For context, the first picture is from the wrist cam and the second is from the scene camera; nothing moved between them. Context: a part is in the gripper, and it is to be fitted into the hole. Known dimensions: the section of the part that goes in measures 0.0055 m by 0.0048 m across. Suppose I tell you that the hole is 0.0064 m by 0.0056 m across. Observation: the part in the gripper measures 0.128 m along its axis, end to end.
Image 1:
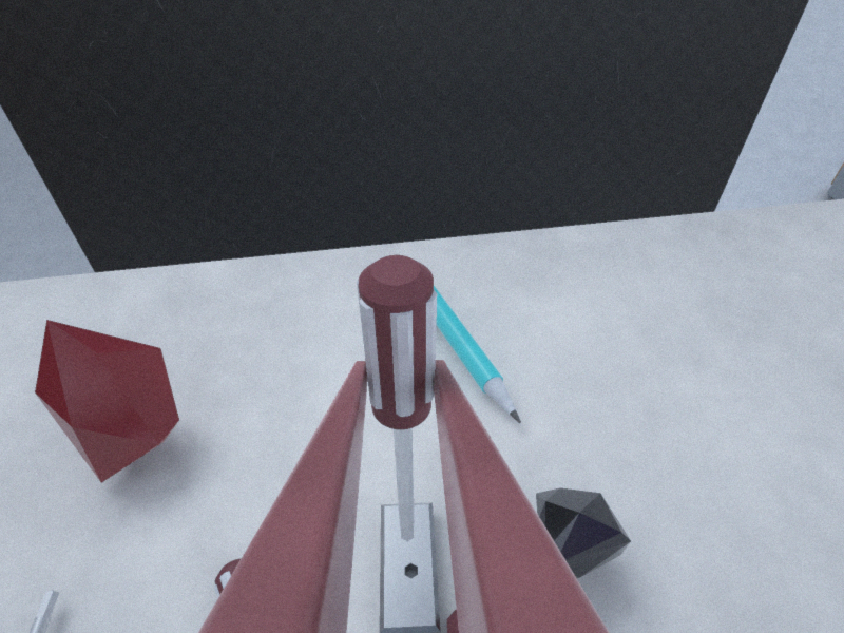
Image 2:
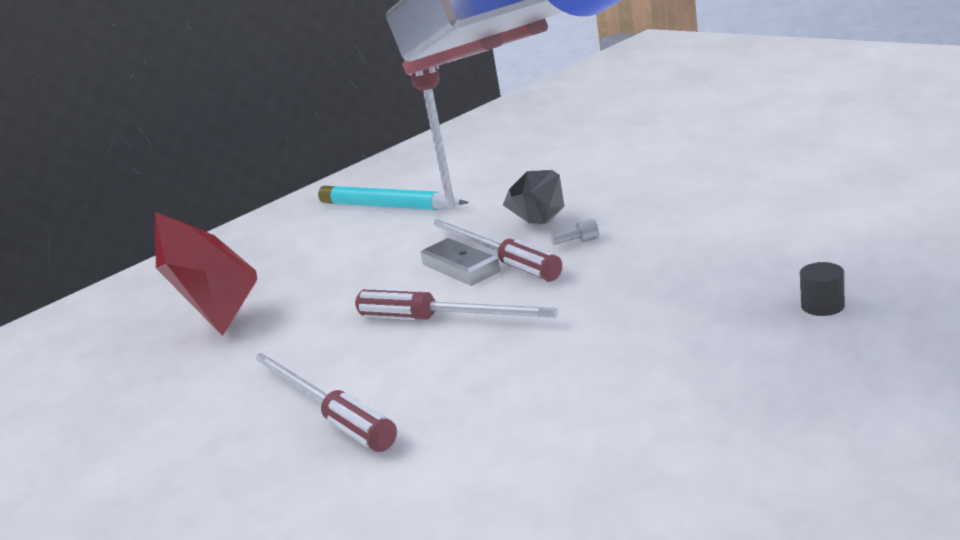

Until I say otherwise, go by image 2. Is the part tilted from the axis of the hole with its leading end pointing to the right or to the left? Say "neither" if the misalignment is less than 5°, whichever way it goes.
neither
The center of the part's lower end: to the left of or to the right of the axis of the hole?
left
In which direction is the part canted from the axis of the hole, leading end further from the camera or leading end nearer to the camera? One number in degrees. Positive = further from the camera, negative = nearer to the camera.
-1
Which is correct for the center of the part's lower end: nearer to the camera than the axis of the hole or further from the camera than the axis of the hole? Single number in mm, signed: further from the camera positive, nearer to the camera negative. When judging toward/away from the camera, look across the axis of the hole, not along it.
0.9
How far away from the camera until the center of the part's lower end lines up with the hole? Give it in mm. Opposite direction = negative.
-0.9
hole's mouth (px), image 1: x=411, y=570
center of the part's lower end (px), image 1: x=407, y=534
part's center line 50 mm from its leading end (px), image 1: x=404, y=464
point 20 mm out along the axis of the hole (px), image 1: x=410, y=551
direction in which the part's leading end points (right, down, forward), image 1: [0.00, 0.72, 0.69]
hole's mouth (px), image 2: x=462, y=253
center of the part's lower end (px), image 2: x=451, y=207
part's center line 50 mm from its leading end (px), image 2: x=436, y=132
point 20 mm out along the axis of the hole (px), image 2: x=457, y=224
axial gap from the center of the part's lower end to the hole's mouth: 31.7 mm
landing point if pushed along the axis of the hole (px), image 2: x=460, y=253
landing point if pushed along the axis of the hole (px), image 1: x=409, y=567
